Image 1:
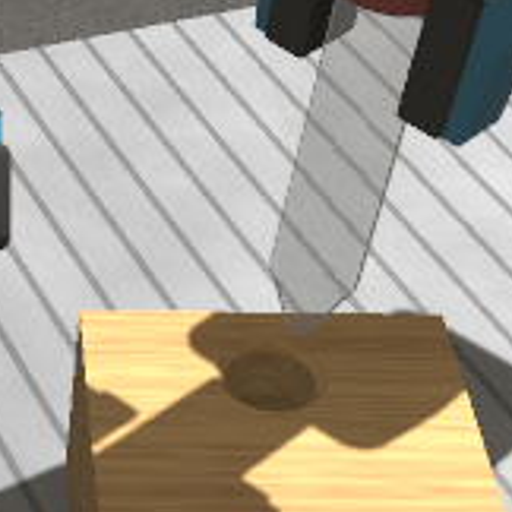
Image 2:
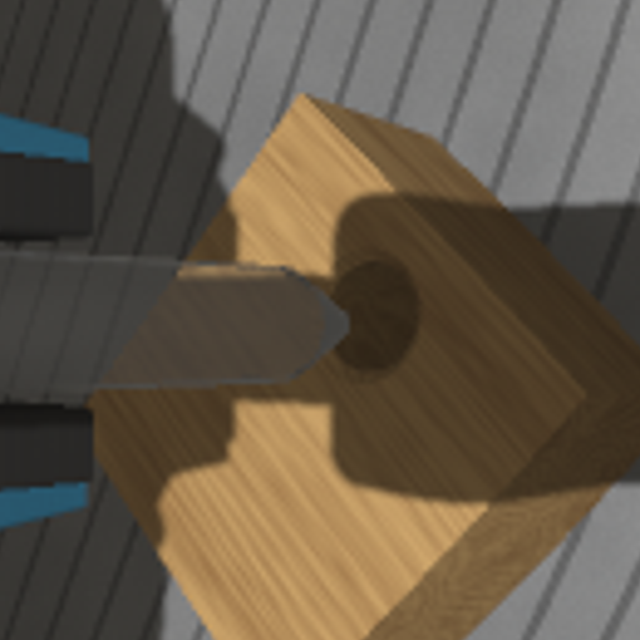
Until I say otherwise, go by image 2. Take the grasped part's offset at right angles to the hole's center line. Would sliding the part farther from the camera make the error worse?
No
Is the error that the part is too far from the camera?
No
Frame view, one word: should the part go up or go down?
up
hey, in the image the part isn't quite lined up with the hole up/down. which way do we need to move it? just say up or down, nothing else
up
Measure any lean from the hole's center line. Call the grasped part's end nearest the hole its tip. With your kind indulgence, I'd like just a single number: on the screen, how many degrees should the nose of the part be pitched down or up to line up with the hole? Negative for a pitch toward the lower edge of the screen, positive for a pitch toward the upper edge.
-3.6°
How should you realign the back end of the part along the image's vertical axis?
Tilt it up
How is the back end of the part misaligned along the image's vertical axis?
Tilted down
